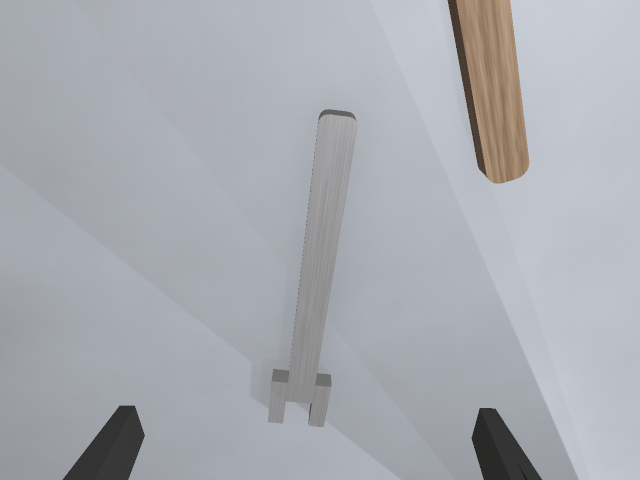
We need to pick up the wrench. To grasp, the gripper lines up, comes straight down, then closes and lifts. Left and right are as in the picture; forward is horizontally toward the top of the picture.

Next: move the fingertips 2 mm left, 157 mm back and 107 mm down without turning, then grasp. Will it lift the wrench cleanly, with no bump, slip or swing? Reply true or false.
false

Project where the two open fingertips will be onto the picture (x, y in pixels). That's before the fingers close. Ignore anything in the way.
[249, 434] and [378, 435]

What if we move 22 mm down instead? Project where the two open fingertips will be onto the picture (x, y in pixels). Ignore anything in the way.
[168, 358] and [452, 359]

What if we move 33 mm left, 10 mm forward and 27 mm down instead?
[61, 320] and [344, 321]

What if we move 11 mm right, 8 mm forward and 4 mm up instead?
[170, 412] and [531, 415]

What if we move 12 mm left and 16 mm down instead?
[120, 373] and [417, 375]
